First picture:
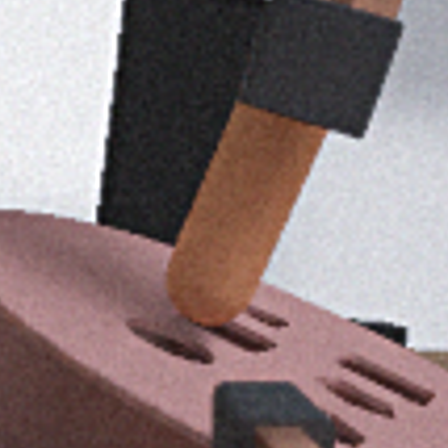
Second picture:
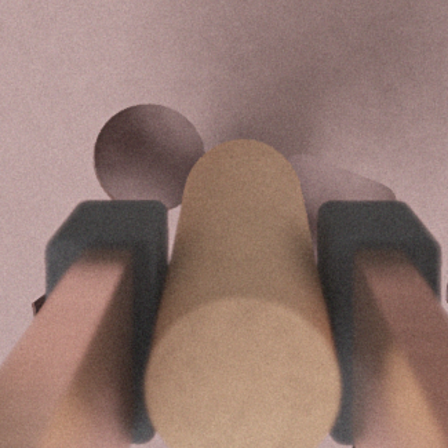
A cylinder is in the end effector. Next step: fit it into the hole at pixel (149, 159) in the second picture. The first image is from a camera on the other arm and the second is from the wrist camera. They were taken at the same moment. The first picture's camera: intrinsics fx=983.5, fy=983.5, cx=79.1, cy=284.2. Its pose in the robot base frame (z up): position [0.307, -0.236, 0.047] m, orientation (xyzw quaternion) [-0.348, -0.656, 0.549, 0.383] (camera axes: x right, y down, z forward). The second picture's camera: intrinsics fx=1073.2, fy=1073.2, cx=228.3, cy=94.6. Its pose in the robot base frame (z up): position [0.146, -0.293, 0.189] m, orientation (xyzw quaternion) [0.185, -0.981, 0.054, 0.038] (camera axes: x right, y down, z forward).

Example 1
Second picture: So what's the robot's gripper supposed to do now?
Shift the cylinder 14.6 mm left and 3.3 mm up in the image. Then guide it straight in.
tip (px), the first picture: (193, 319)
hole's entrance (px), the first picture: (170, 340)
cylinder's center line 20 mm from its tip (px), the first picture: (235, 223)
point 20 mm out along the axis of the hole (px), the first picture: (215, 237)
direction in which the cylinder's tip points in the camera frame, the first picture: [-0.37, 0.90, 0.23]
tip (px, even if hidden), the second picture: (242, 183)
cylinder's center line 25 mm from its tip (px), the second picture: (242, 232)
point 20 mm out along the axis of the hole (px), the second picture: (136, 193)
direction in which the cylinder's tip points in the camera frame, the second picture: [0.01, -0.18, 0.98]
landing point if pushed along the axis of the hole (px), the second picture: (242, 179)
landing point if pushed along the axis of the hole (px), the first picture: (189, 327)

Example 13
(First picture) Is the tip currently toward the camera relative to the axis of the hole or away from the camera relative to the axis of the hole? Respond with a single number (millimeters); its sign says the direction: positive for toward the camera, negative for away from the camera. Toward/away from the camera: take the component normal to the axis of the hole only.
-14.8
